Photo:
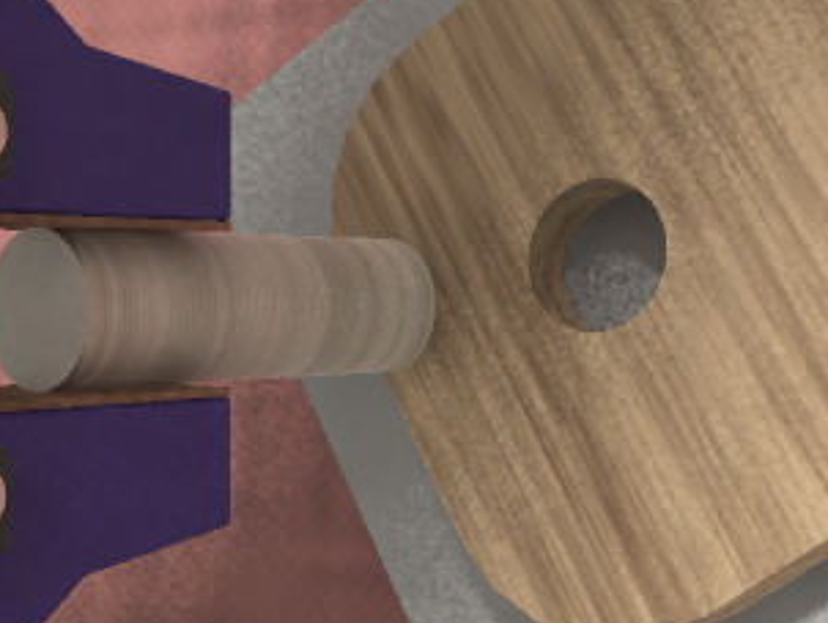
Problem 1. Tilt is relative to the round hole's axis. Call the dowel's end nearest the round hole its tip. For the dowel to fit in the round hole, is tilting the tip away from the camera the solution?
Yes
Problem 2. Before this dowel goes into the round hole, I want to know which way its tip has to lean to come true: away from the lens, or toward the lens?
Away from the lens
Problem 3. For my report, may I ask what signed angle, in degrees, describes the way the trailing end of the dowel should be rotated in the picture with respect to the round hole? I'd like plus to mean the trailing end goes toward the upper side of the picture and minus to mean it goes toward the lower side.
+10°
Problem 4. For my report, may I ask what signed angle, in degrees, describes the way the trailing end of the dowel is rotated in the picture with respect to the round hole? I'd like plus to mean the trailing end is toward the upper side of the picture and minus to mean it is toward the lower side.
-10°
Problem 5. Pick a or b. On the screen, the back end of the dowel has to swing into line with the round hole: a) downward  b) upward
b
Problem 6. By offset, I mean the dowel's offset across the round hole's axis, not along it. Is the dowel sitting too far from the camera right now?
Yes
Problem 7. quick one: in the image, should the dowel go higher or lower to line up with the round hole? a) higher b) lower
a
